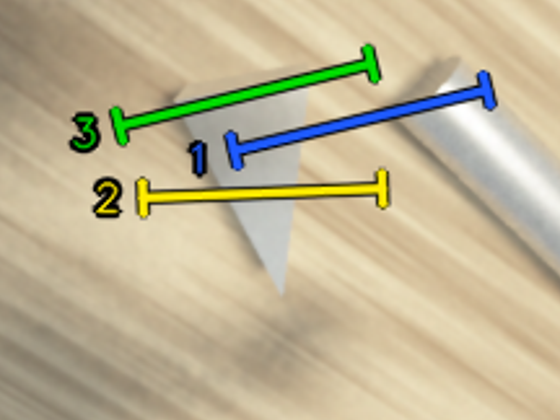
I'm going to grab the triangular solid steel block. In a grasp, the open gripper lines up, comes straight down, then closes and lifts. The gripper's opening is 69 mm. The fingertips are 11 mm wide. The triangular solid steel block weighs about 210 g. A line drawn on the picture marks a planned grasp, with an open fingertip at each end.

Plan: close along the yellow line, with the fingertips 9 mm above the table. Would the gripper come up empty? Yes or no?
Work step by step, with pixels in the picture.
Open fingertips: [143, 197] and [382, 188]
Way in: clear.
The fingers overlap it by 17 mm from their tips.
Width at the pads: 17 mm
Once gripped, the pads press on it about 15° from head-on.
Weight: about 210 g
Center of mass: [257, 150], 14 mm horizontally from the middle of where it's gripped
The pads can hold that.
Answer: No
